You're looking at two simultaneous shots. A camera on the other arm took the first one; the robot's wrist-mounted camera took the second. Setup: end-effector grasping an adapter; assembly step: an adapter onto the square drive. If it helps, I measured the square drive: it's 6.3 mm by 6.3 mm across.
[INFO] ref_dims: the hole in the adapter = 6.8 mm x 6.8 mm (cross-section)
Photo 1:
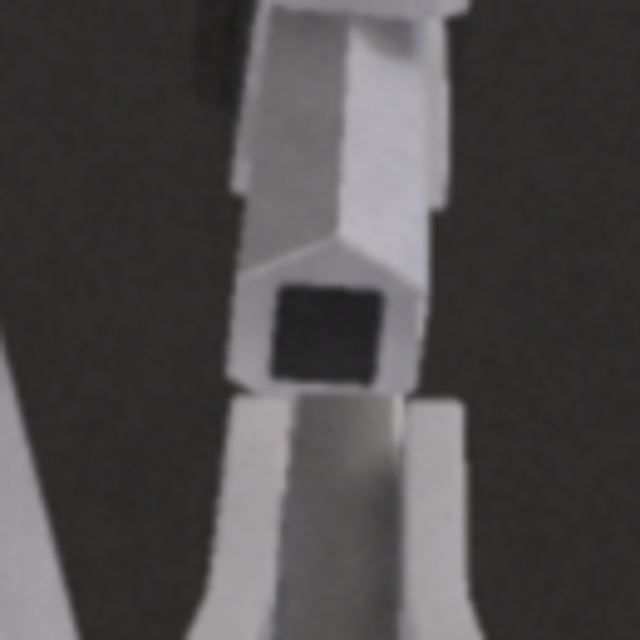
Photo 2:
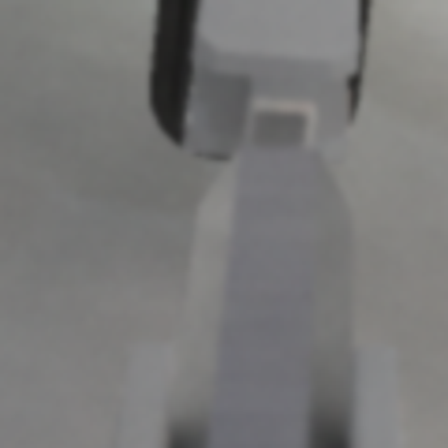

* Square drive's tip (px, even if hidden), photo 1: (346, 434)
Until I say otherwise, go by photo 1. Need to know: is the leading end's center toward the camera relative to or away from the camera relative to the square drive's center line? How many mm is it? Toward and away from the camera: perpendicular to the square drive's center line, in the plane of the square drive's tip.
Toward, 0.1 mm
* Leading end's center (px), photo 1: (327, 335)
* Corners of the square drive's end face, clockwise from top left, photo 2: (253, 107), (310, 111), (304, 163), (248, 159)
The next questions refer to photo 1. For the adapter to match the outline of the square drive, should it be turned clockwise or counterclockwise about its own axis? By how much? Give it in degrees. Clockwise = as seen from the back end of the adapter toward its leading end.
Clockwise, 3°
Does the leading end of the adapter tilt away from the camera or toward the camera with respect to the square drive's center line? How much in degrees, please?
0°
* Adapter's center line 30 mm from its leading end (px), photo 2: (261, 412)
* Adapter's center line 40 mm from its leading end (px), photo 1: (343, 51)
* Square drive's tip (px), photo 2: (279, 135)
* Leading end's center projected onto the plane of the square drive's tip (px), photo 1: (320, 432)
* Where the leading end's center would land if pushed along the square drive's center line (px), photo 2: (278, 150)
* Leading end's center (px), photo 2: (275, 206)
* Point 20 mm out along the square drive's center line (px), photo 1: (355, 255)
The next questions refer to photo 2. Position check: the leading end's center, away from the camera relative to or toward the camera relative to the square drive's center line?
Away
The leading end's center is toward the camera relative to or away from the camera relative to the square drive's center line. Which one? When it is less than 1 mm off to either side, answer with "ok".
Away
